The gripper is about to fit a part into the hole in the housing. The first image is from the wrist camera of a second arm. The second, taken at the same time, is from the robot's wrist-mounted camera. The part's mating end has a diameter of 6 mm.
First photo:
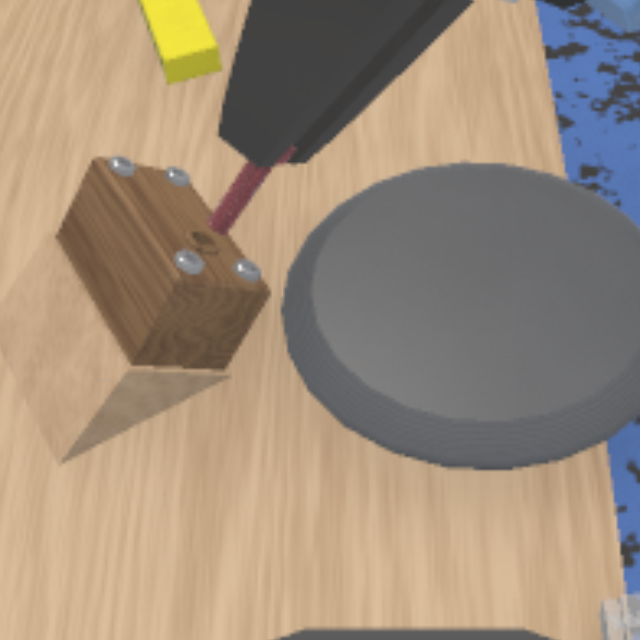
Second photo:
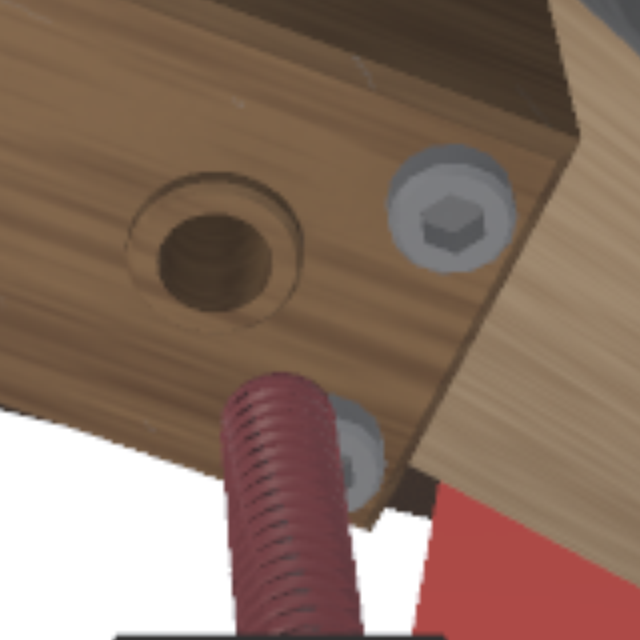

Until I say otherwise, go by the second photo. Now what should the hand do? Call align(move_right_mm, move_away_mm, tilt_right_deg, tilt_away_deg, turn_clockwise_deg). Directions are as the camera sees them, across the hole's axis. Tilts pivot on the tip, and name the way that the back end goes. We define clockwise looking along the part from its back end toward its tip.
align(-3.5, -3.8, -5, -1, 0)
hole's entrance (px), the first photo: (203, 239)
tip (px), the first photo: (217, 227)
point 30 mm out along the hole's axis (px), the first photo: (263, 136)
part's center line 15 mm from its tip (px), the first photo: (250, 178)
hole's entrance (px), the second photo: (215, 263)
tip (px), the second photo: (276, 416)
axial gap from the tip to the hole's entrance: 6.7 mm
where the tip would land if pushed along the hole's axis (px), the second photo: (277, 324)
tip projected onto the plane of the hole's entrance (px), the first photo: (204, 249)
